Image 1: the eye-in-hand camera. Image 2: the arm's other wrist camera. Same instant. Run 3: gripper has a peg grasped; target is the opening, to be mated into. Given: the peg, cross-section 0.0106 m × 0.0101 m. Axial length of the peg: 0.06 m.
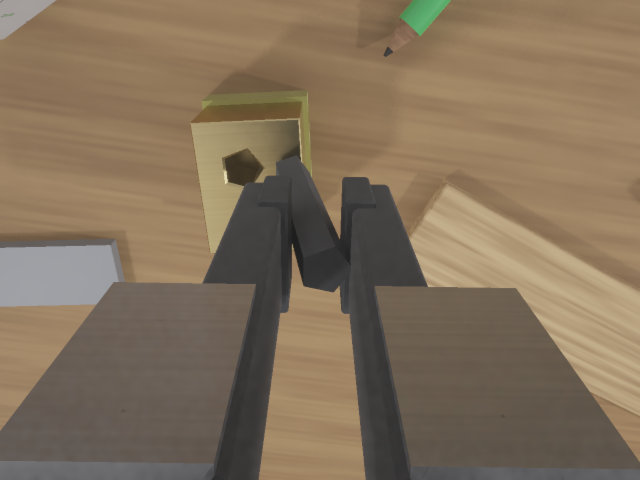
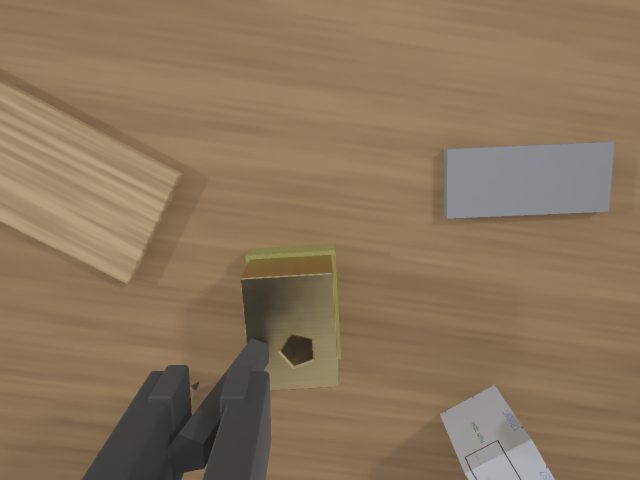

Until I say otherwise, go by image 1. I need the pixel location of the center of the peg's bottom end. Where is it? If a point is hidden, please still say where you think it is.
[290, 172]
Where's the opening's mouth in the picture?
[242, 170]
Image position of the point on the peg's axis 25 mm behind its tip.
[302, 203]
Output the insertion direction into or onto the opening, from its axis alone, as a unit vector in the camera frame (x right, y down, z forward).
[0.00, -0.43, 0.90]
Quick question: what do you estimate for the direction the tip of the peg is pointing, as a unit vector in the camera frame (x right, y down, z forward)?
[-0.16, -0.44, 0.88]
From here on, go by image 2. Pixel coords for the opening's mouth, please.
[298, 351]
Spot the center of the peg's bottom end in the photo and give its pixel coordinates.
[256, 352]
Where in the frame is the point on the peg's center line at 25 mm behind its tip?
[233, 385]
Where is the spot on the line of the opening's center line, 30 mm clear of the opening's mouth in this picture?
[294, 394]
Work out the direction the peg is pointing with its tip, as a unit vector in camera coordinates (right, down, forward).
[0.17, -0.19, 0.97]
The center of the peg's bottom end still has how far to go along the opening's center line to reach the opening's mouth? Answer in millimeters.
1 mm
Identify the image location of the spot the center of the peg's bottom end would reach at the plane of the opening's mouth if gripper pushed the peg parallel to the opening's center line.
[256, 351]
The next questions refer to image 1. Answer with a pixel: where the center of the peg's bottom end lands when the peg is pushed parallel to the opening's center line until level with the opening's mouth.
[290, 171]
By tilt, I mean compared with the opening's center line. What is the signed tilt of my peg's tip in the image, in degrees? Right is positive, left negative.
-9°
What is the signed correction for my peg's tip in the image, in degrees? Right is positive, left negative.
9°
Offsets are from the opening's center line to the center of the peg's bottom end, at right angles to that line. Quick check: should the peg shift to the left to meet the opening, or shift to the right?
It should shift to the left.
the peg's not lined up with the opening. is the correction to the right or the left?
to the left
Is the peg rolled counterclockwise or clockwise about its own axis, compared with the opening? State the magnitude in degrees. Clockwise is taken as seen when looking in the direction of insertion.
4° clockwise
